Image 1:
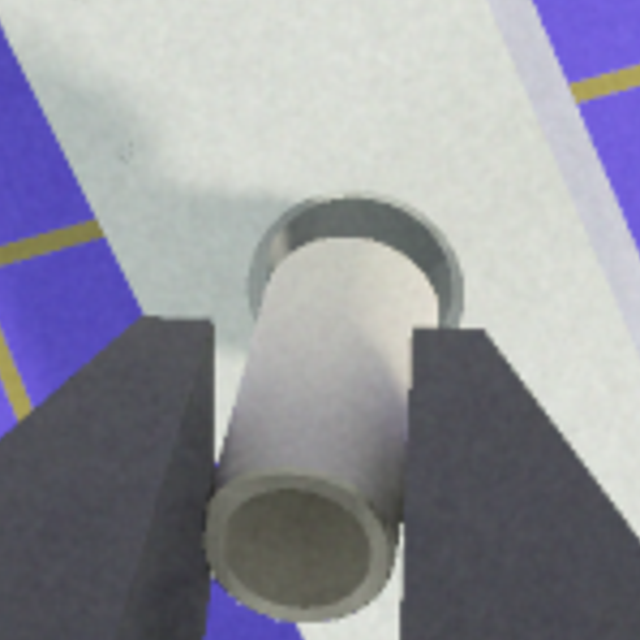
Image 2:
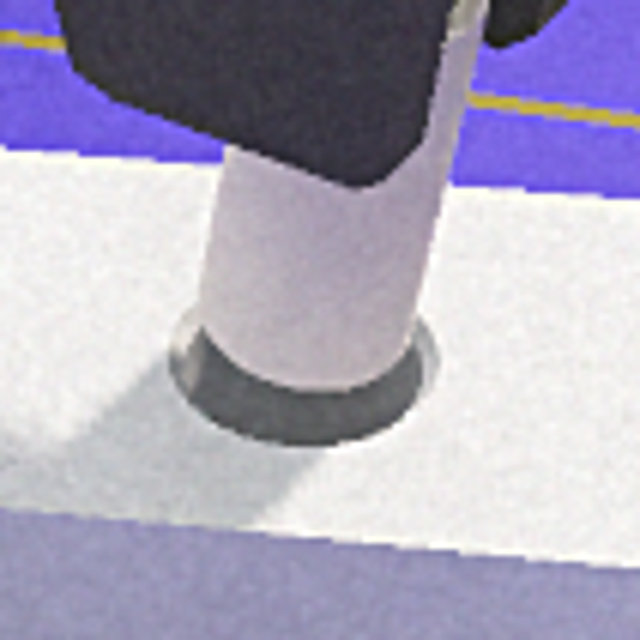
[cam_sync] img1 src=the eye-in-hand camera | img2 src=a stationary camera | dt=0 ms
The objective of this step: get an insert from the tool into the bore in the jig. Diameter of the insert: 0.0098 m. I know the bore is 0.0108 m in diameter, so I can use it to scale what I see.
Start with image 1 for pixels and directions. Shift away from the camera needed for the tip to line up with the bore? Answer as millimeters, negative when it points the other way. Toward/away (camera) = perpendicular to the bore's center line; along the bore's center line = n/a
0.0

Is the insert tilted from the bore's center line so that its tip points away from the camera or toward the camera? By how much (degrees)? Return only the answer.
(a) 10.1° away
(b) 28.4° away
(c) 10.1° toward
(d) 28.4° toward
c

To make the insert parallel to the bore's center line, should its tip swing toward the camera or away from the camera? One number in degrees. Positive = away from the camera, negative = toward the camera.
10.1
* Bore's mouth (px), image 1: (355, 292)
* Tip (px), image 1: (351, 312)
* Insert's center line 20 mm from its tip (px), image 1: (299, 536)
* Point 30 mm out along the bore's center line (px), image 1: (296, 548)
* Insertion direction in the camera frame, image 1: [0.09, -0.39, 0.92]
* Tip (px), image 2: (304, 309)
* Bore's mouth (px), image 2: (303, 356)
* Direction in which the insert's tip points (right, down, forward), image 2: [-0.09, 0.78, 0.62]
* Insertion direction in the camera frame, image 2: [0.04, 0.85, 0.52]
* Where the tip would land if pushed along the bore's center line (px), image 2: (303, 356)
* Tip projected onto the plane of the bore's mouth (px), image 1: (355, 292)
